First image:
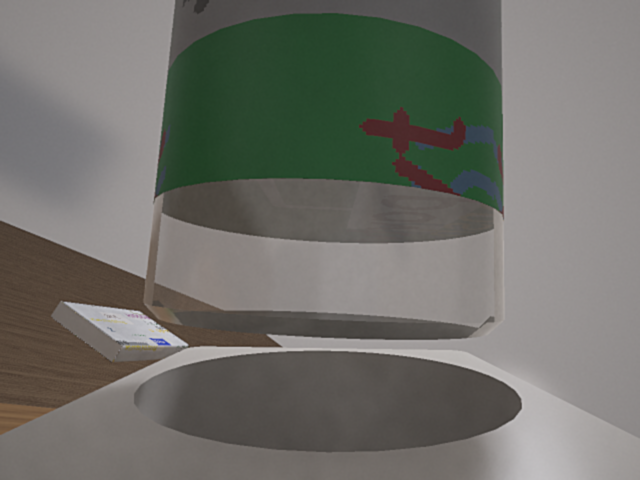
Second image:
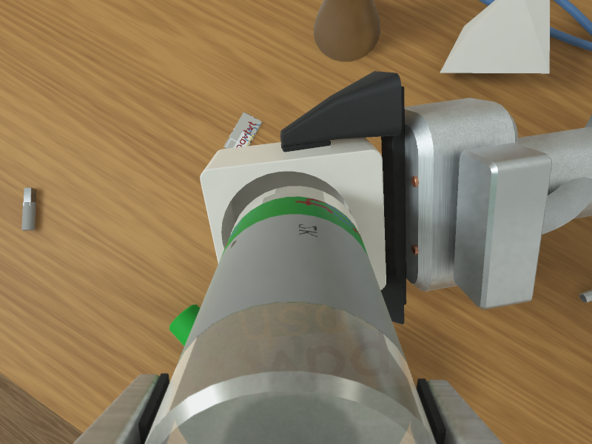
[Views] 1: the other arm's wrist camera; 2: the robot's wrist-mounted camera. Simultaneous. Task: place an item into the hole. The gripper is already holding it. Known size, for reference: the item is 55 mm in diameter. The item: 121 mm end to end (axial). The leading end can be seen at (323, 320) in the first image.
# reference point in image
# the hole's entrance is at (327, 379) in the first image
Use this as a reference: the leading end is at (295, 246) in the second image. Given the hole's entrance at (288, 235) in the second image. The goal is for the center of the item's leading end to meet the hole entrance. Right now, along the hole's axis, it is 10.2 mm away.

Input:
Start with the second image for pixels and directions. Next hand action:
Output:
Shift the item 3.3 mm left. Then slide it straight in.
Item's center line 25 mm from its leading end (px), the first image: (330, 173)
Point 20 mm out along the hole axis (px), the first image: (329, 262)
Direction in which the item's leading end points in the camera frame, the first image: [-0.05, 0.99, -0.13]
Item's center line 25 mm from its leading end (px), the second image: (295, 274)
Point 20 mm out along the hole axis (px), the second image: (288, 256)
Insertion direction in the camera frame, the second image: [-0.02, -0.39, 0.92]
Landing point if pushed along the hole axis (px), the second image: (295, 236)
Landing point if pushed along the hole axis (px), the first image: (322, 384)
